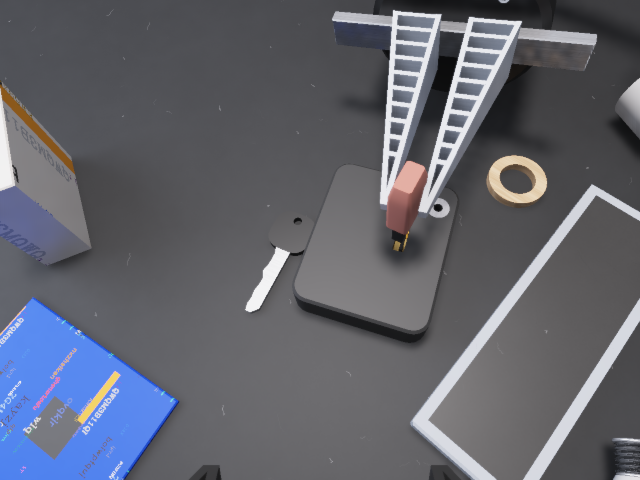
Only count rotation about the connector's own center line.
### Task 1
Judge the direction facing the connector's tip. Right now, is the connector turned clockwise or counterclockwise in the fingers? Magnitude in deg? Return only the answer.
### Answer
counterclockwise, 11°
